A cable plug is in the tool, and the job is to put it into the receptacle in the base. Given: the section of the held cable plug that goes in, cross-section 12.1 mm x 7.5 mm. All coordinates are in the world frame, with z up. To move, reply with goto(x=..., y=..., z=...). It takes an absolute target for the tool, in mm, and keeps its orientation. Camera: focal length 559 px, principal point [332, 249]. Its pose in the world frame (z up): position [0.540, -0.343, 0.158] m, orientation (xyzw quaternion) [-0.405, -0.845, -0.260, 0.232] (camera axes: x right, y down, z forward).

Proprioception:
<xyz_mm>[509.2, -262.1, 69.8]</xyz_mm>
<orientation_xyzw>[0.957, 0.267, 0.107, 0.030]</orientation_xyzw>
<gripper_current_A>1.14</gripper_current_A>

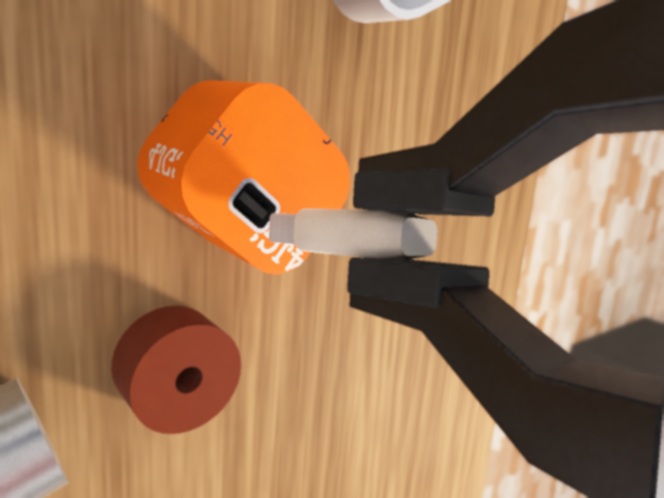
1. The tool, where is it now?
[509.2, -262.1, 69.8]
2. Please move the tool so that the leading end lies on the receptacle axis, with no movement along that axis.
goto(x=508.8, y=-268.7, z=69.8)
